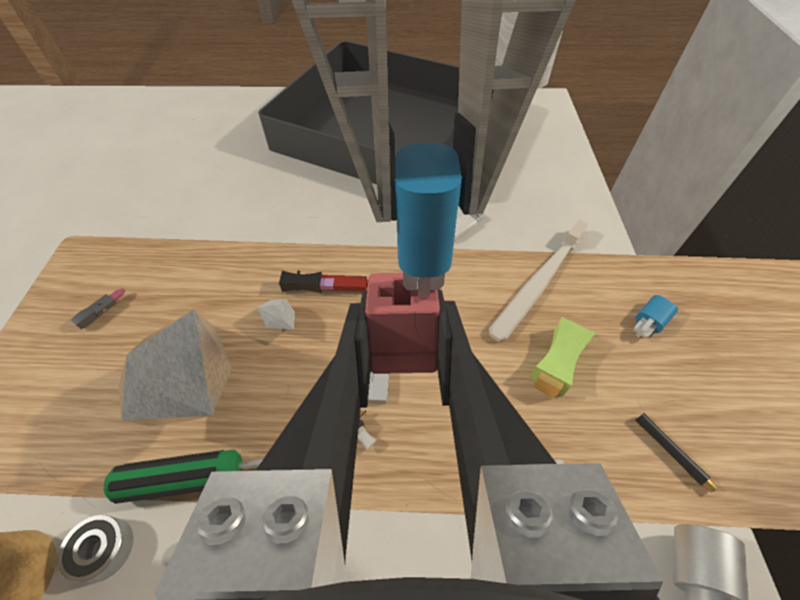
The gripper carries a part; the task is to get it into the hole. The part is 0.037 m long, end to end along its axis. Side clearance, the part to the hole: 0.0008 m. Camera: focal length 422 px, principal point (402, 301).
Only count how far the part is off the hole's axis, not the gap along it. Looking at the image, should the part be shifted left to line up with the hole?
Yes
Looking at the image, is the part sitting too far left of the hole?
No
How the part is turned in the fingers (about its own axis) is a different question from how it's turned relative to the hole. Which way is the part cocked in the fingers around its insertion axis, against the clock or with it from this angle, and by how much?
With the clock, 9°
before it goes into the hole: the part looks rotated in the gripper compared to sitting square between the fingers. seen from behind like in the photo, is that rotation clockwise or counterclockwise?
clockwise
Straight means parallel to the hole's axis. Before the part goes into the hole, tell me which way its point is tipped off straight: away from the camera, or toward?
Away
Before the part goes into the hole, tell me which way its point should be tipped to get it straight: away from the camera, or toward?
Toward
